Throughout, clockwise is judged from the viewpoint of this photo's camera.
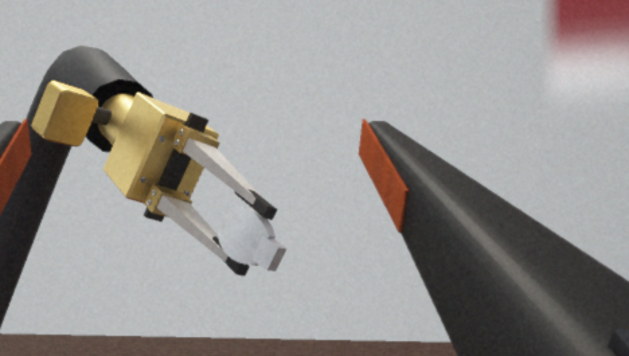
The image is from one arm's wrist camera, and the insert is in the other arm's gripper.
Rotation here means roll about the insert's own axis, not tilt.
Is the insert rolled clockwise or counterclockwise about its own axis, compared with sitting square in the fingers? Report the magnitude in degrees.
0 degrees
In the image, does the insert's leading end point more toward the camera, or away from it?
Toward
